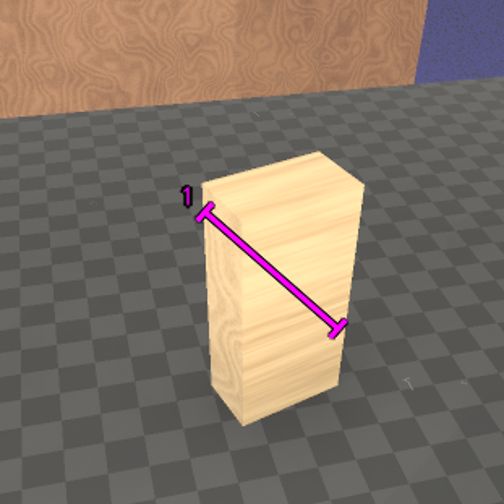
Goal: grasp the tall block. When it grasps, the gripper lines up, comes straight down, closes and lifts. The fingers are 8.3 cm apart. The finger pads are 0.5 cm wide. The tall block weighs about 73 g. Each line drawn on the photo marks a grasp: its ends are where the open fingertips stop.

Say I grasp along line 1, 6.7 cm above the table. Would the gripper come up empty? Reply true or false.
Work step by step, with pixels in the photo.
Open fingertips: (204, 212) and (338, 328)
Way in: clear.
The fingers overlap it by 2.9 cm from their tips.
Width at the pads: 2.7 cm
Once gripped, the pads press on it head-on.
Weight: about 73 g
Center of mass: (278, 297), 0.8 cm horizontally from the middle of where it's gripped
The pads can hold that.
Answer: false
